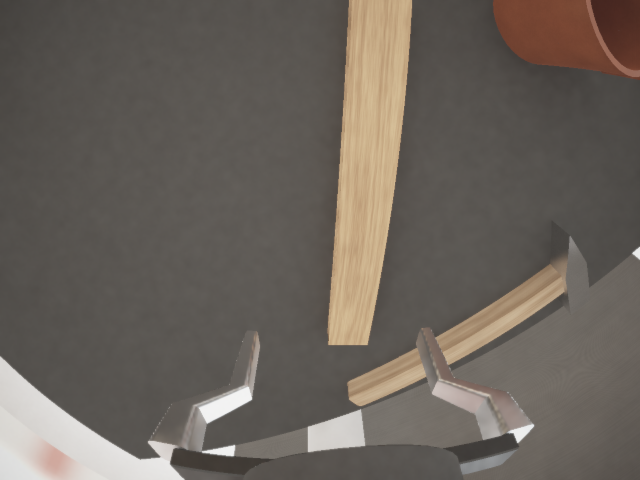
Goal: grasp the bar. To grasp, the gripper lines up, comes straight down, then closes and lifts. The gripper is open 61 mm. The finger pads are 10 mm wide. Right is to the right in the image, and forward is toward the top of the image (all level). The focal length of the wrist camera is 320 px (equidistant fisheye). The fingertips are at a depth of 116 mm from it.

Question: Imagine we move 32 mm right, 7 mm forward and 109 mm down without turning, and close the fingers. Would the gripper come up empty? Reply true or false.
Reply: false

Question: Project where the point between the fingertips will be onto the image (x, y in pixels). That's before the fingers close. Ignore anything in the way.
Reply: (376, 206)

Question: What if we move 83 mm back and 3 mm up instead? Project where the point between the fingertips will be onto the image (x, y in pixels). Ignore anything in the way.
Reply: (333, 440)

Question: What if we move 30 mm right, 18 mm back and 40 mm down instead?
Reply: (390, 304)

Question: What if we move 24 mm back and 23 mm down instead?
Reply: (334, 339)

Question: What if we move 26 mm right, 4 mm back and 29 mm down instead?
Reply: (392, 297)

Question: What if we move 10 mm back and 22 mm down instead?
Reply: (335, 319)

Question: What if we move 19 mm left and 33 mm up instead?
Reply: (283, 417)

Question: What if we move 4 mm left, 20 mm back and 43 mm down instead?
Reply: (324, 306)

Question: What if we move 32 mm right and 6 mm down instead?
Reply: (417, 324)
